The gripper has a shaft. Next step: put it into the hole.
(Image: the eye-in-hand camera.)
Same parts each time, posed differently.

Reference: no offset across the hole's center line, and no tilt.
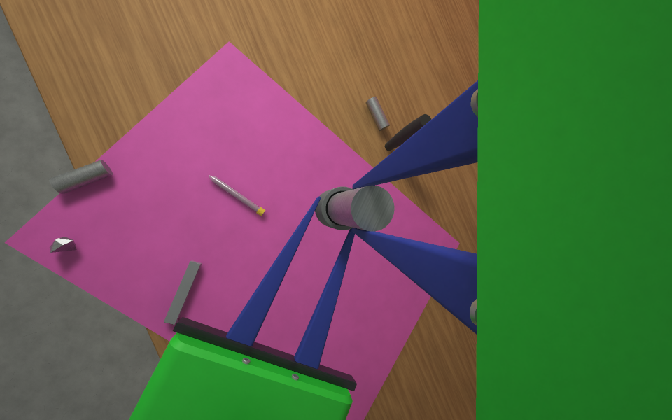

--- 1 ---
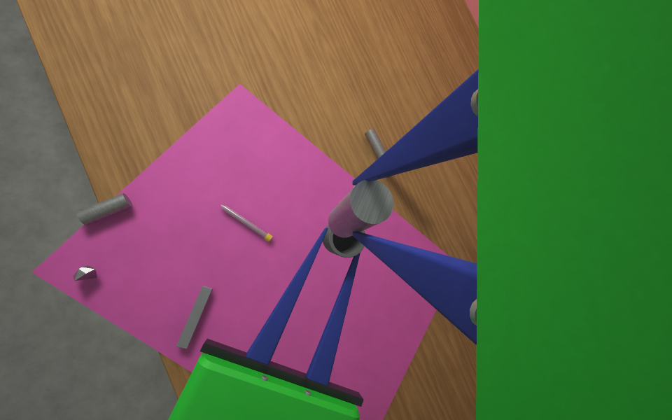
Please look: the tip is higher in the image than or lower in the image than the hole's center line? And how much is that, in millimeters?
13.0 mm higher
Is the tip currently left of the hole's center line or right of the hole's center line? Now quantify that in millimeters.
10.3 mm left
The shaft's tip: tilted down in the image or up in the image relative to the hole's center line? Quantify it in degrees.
8.1° down
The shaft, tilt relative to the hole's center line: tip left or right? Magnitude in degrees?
0.5° right
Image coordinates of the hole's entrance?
[347, 238]

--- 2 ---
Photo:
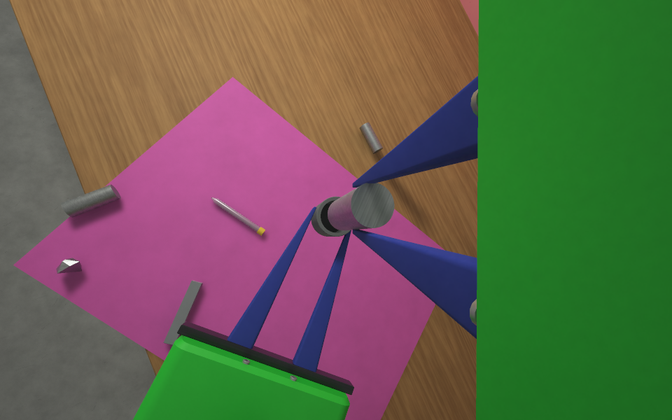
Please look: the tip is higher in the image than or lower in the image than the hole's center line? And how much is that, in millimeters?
0.0 mm
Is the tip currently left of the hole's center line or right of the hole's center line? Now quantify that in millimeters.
0.7 mm right
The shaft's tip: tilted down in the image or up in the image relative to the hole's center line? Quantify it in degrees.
0.0°
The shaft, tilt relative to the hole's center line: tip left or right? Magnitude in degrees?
0.0°
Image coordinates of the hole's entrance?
[336, 216]

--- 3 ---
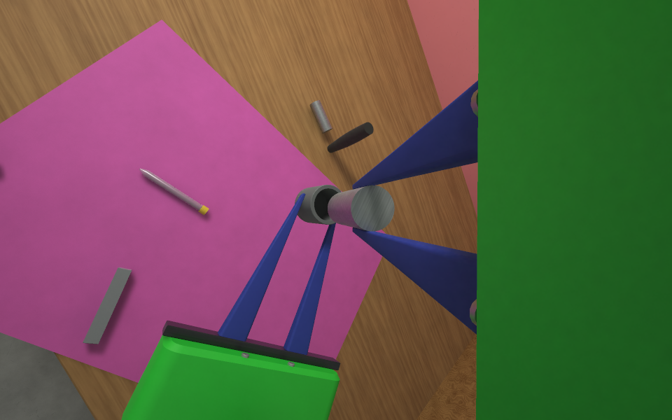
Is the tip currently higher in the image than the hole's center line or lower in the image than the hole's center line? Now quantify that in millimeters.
3.0 mm lower
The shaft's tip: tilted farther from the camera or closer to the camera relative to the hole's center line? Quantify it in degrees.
17.1° farther
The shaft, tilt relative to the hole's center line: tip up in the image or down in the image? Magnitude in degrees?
0.2° down
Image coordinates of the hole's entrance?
[328, 204]

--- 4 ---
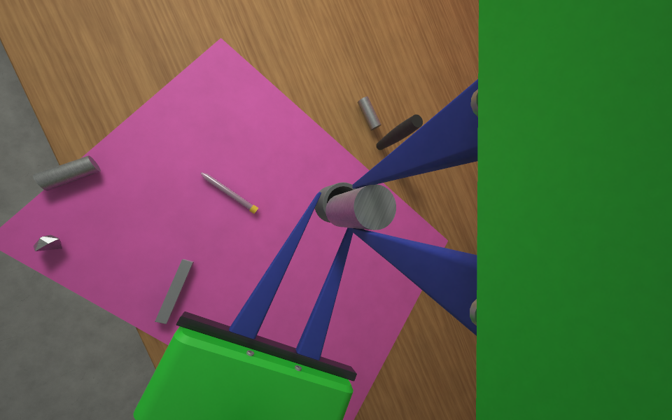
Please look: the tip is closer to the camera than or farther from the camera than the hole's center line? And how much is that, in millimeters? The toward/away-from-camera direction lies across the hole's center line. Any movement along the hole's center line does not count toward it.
3.6 mm closer
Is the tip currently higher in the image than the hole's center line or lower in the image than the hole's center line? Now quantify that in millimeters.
5.1 mm lower
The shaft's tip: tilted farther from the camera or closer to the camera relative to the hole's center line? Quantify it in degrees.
0.0°
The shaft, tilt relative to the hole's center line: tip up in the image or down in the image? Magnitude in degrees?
2.2° down
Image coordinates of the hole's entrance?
[343, 203]

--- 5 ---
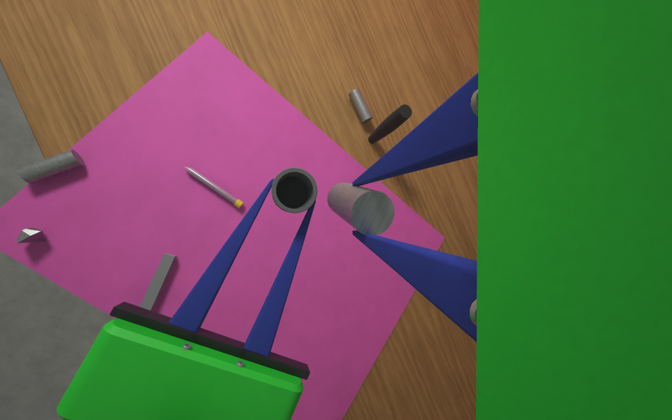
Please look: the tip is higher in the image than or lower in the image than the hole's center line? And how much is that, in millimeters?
5.6 mm lower
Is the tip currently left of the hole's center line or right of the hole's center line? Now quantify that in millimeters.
33.9 mm right
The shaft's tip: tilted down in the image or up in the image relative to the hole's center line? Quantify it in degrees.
9.3° up
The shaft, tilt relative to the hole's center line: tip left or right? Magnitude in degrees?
0.5° left
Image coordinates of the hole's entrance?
[294, 190]

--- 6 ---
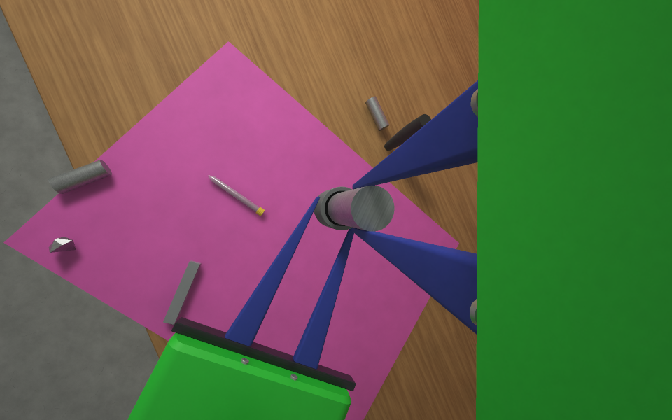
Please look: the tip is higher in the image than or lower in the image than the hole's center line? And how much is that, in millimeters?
0.0 mm
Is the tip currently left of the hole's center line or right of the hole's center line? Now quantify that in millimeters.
0.8 mm right
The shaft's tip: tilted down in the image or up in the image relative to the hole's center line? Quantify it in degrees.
0.0°
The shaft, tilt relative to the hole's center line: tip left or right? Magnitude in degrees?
0.0°
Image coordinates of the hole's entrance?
[342, 208]

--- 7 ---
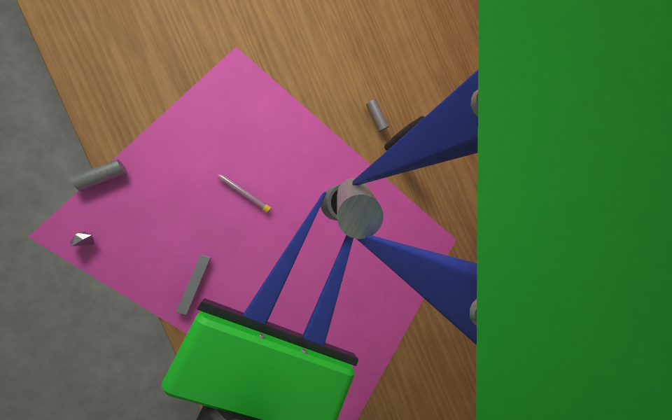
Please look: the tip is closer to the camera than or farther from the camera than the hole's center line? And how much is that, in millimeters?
0.7 mm closer
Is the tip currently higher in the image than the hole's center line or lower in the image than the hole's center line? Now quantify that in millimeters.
5.5 mm higher
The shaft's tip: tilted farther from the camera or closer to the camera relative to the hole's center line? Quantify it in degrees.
14.9° farther
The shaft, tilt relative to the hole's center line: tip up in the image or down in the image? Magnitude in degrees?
12.2° up
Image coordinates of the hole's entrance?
[346, 202]
